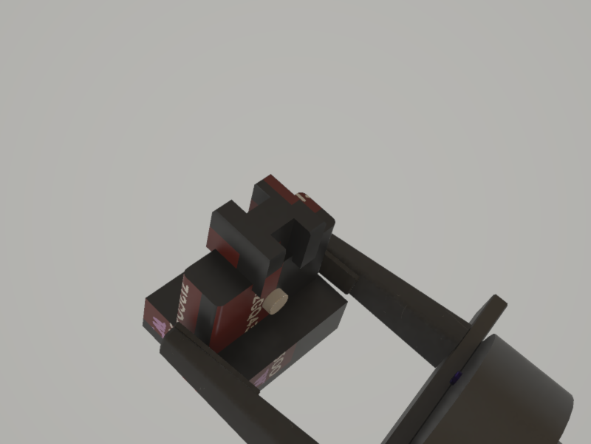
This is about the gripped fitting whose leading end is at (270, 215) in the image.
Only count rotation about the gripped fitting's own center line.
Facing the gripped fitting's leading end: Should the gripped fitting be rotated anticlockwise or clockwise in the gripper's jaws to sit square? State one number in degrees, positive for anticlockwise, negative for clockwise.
+9
